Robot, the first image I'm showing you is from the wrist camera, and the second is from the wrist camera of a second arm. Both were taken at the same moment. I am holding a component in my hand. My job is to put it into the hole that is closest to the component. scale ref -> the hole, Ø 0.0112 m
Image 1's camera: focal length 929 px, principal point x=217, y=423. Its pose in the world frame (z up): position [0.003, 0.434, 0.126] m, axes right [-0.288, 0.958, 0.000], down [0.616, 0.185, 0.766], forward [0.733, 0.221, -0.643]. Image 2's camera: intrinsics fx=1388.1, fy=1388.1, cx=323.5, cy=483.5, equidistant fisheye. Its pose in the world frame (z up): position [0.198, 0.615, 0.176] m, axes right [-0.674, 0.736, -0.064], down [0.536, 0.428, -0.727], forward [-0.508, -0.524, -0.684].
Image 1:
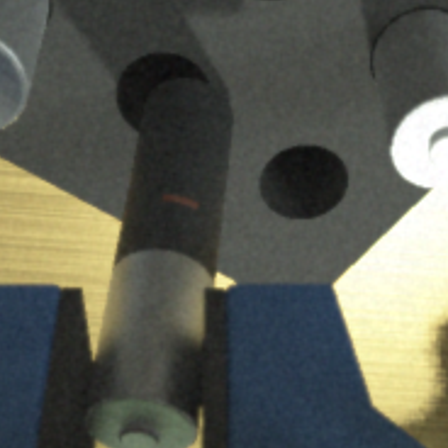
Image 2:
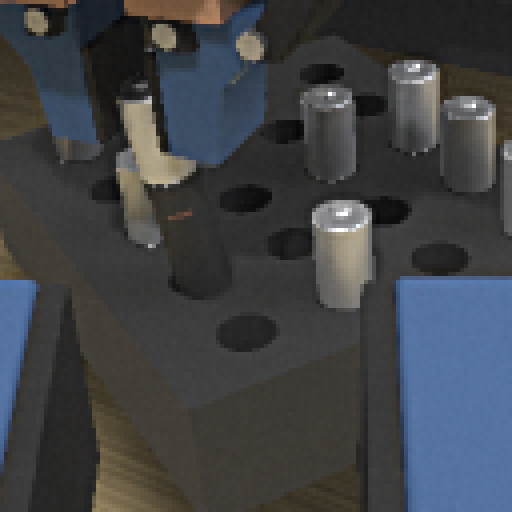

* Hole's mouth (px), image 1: x=164, y=98
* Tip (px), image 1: x=189, y=114
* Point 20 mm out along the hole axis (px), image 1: x=157, y=204
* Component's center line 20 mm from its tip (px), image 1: x=169, y=238
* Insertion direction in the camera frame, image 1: [0.00, -0.77, 0.64]
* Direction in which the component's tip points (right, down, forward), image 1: [0.08, -0.83, 0.55]
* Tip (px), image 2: x=205, y=282
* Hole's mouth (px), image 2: x=197, y=278
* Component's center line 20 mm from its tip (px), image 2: x=178, y=197
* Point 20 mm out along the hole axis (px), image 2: x=184, y=188
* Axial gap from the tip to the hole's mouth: 0.0008 m
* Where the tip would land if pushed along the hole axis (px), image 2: x=206, y=286
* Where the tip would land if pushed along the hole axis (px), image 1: x=189, y=110
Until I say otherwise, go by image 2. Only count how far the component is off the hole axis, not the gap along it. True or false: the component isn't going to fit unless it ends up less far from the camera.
False
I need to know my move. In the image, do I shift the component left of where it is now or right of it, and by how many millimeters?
Left of it, 1.4 mm
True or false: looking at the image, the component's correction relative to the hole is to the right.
False
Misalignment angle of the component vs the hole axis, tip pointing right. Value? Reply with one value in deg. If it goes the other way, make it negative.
8
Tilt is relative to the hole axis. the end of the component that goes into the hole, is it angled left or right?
right
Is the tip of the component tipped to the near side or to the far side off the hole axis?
Far side
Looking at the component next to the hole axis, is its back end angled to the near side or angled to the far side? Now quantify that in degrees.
3° to the near side
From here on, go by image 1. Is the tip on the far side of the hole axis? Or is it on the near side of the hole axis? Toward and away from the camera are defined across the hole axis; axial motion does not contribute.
Far side
